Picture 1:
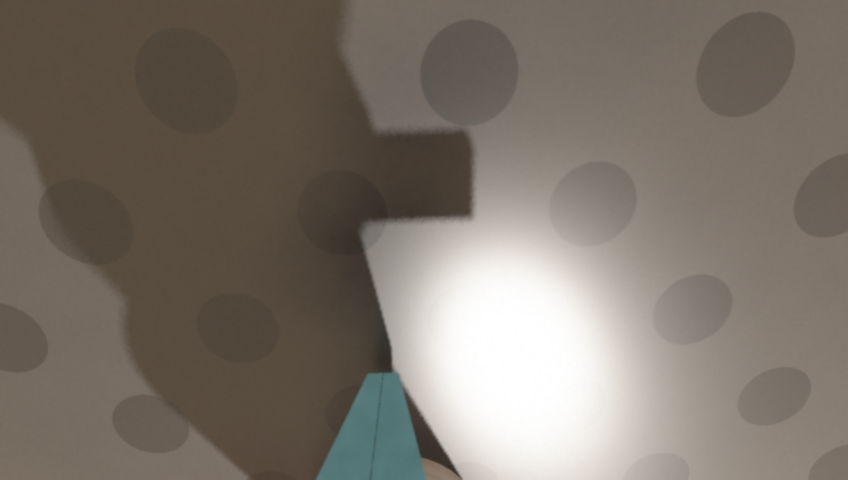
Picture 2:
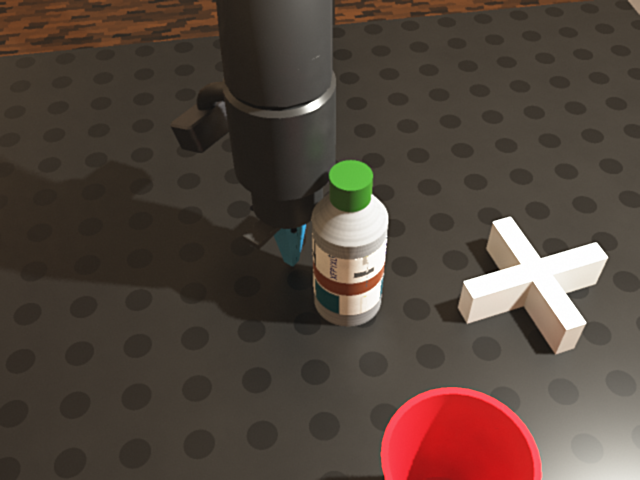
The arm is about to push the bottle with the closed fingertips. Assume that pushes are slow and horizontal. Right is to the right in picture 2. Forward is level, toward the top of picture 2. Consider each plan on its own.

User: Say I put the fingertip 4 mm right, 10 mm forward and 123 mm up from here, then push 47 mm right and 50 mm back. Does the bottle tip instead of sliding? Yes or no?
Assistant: Yes

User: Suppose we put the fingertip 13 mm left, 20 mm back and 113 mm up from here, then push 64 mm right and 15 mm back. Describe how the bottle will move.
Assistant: It starts to tip over.

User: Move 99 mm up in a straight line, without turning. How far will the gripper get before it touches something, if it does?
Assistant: All the way
